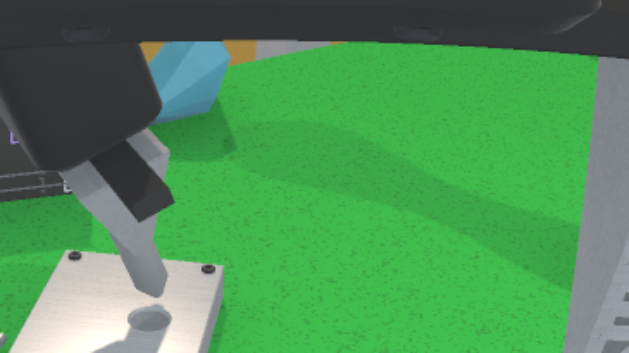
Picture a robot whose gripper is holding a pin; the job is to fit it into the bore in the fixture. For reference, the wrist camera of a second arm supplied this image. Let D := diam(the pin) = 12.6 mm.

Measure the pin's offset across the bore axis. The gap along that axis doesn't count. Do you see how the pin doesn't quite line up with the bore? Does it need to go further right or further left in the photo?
It needs to go further left.

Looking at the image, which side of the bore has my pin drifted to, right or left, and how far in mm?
Right, 3.0 mm

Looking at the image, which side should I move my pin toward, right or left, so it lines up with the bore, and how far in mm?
Left, 3.0 mm

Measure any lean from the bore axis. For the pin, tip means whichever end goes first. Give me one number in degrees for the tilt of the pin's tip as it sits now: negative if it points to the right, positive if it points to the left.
-18°

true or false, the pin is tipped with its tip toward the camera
false

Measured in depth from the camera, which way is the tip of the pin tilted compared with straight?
Away from the camera

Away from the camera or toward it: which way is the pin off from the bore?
away
